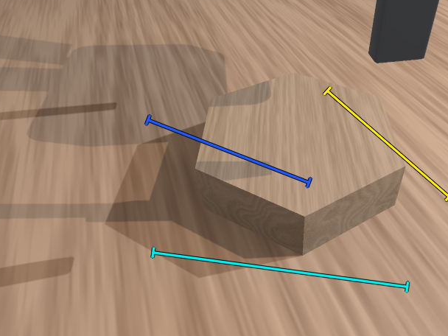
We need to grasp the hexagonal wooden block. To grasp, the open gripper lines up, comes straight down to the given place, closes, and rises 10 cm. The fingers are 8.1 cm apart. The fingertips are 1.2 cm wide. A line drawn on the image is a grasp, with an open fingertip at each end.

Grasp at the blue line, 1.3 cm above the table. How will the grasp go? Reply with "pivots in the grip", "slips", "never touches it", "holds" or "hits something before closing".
hits something before closing
